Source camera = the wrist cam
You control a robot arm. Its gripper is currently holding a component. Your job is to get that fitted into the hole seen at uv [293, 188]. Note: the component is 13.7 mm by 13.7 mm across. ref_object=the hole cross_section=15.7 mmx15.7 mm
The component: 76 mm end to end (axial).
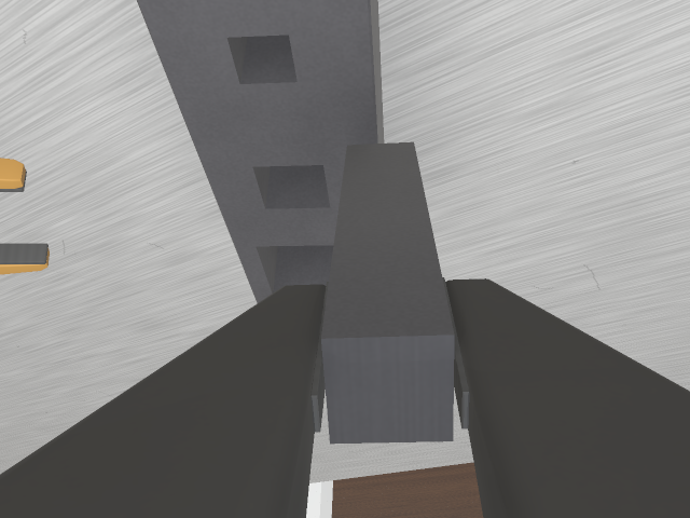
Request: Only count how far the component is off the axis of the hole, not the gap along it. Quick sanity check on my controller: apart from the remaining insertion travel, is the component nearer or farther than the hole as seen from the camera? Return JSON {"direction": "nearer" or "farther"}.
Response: {"direction": "nearer"}
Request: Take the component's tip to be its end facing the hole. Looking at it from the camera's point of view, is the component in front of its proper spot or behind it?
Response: front
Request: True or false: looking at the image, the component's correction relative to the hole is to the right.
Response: False
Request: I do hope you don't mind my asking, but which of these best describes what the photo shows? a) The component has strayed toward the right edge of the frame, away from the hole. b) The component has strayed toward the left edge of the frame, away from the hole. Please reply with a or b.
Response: a
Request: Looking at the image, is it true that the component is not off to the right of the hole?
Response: No
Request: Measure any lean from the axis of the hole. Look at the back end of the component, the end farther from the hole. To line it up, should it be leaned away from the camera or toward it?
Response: Away
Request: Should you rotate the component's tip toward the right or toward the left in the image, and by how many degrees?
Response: Toward the left, 2°
